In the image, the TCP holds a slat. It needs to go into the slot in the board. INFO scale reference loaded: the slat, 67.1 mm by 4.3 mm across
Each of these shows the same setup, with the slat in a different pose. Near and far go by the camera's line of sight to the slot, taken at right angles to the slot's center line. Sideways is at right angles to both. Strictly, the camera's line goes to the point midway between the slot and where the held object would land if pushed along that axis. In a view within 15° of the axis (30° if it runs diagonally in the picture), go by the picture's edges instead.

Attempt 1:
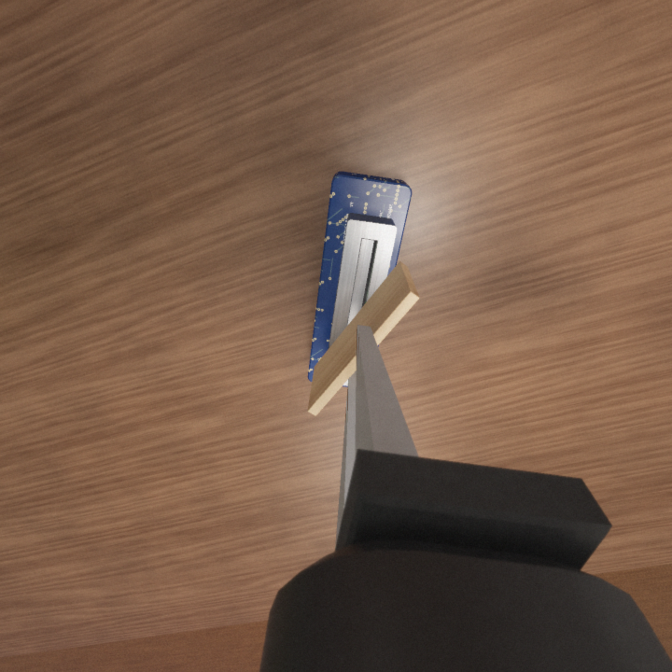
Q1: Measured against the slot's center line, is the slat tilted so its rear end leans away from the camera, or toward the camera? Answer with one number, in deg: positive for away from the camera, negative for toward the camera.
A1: 0.0
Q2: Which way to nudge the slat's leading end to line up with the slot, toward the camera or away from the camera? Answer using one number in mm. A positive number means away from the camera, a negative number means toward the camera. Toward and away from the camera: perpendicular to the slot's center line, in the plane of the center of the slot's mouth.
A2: -2.9
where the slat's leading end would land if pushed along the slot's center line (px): (357, 318)
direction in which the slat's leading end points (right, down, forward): [0.04, -0.48, 0.88]

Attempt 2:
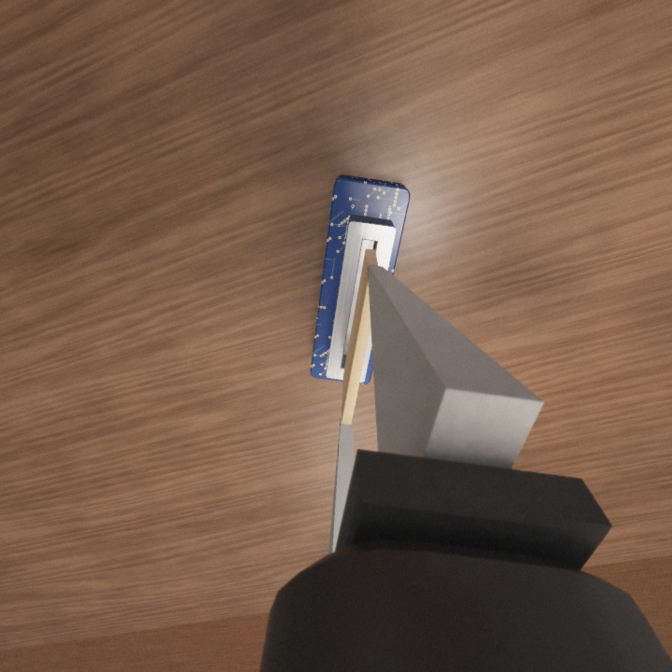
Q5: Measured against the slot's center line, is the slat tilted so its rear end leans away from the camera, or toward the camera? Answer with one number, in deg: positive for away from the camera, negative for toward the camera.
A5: 0.0
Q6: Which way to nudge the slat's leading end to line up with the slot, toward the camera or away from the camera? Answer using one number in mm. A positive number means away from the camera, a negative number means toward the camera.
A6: 0.0
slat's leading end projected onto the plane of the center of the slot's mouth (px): (357, 310)
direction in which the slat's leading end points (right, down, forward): [0.05, -0.48, 0.88]

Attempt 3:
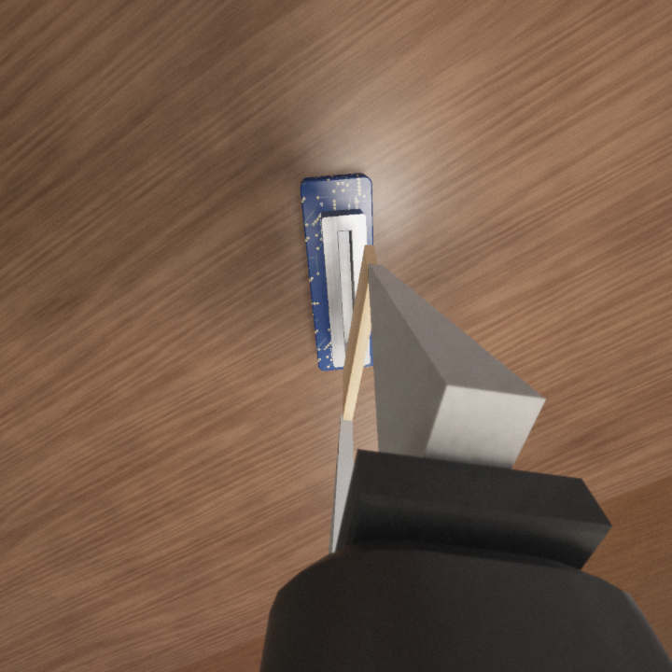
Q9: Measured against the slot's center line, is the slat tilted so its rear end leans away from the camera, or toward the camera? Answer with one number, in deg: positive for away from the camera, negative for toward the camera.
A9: 4.5
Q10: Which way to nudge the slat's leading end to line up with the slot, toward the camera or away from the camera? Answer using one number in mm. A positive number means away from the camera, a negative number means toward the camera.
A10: 1.7
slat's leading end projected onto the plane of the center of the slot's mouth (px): (351, 293)
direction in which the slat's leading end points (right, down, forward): [0.03, -0.56, 0.83]

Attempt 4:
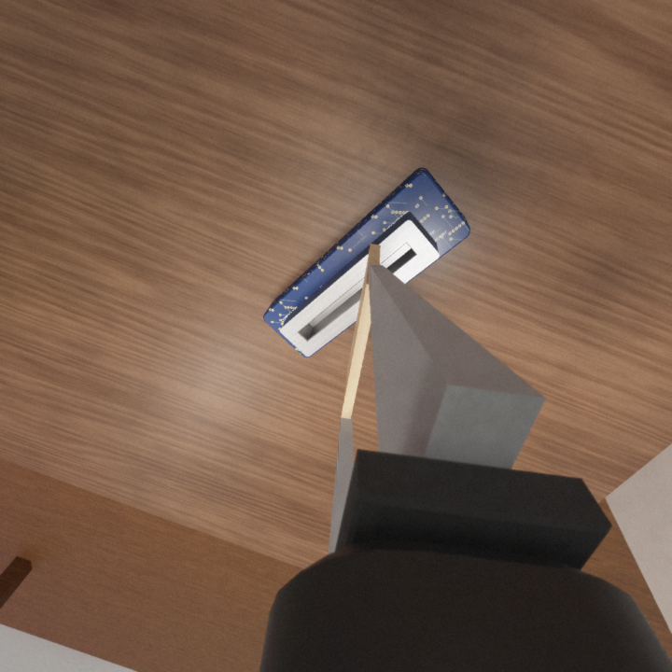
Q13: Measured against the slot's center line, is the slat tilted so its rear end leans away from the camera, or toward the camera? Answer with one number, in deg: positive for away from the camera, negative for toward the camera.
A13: 4.0
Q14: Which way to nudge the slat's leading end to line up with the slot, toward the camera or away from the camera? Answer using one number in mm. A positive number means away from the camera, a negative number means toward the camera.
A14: -4.5
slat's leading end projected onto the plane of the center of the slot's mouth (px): (363, 308)
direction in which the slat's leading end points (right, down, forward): [0.12, -0.58, 0.80]

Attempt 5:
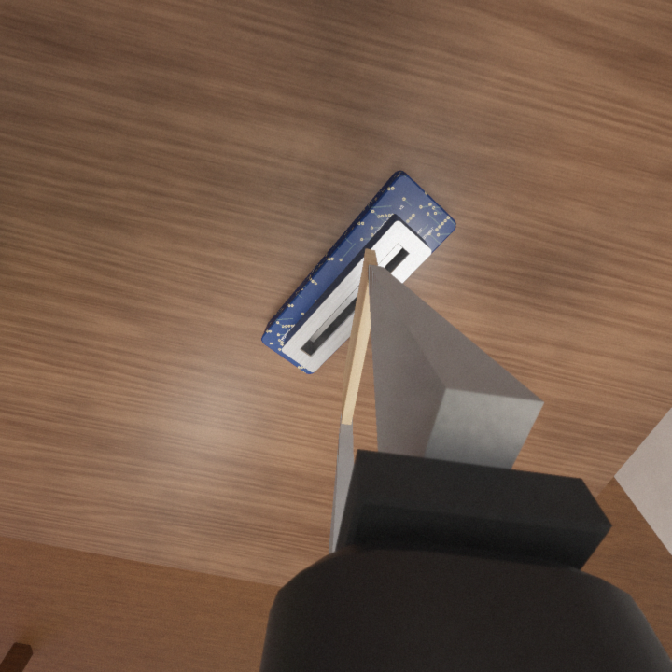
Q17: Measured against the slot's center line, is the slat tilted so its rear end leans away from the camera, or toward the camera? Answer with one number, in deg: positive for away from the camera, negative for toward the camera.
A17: -0.4
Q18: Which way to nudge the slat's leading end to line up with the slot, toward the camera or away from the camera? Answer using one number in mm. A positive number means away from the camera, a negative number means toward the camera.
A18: -6.4
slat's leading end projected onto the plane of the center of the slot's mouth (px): (357, 317)
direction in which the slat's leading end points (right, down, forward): [0.05, -0.48, 0.88]

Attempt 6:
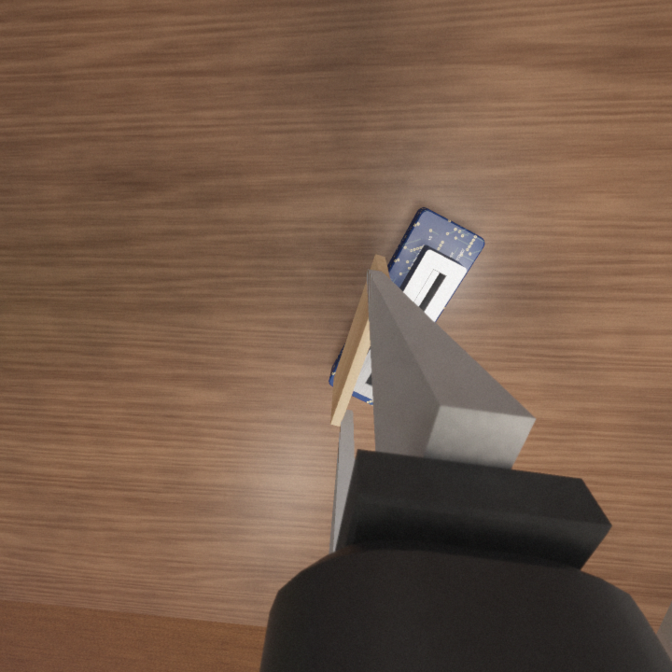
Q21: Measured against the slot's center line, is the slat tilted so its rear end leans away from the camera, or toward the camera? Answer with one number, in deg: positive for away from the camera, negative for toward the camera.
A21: 6.3
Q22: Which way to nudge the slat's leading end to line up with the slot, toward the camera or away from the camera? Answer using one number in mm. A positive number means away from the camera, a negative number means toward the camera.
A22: 11.6
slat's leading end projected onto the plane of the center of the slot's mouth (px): (358, 313)
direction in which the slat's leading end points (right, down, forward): [0.05, -0.48, 0.88]

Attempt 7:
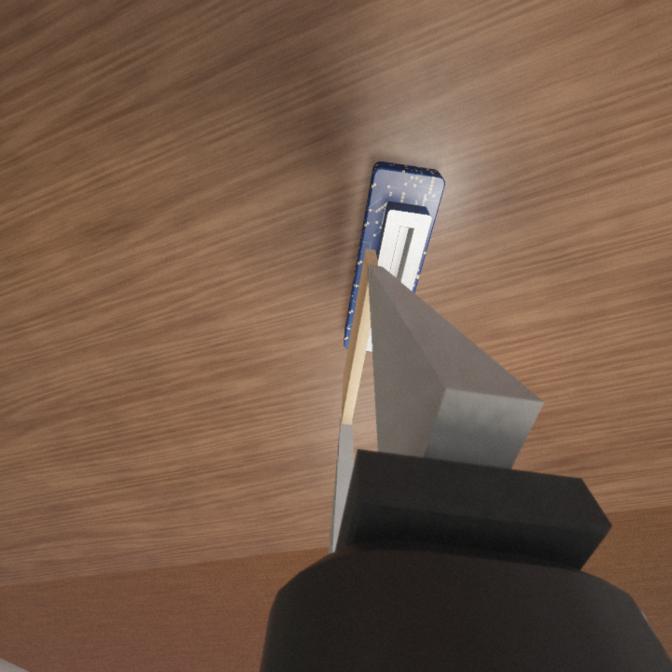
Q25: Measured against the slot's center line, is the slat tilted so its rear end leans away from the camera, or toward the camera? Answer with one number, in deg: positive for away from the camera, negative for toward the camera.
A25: -6.0
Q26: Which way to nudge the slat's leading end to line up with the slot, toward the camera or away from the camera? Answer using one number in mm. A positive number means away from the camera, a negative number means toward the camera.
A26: 3.7
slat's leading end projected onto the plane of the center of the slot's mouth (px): (358, 286)
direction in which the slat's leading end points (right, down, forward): [0.05, -0.48, 0.88]

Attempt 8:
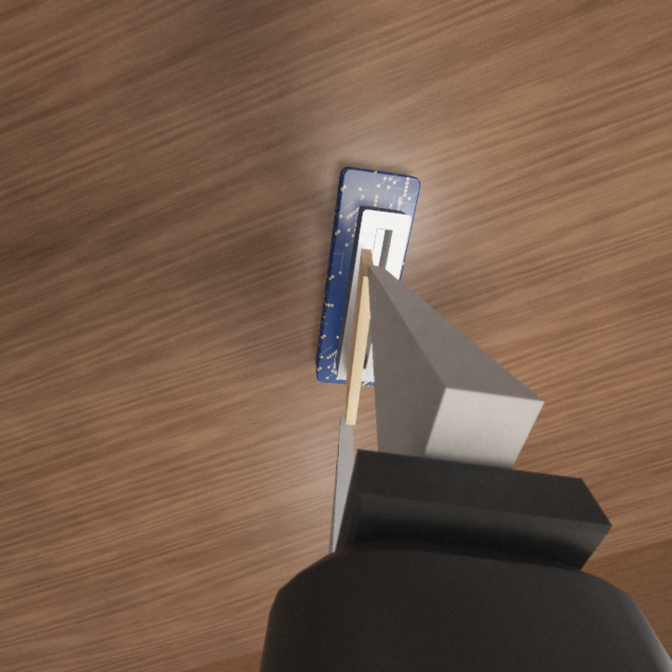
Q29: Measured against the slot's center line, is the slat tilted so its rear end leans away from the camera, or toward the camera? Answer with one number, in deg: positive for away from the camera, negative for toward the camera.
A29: 0.5
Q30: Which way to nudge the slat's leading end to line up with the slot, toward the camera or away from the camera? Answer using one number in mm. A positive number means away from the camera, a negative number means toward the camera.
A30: -3.1
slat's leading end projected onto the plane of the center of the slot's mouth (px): (356, 316)
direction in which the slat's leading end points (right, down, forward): [0.05, -0.48, 0.88]
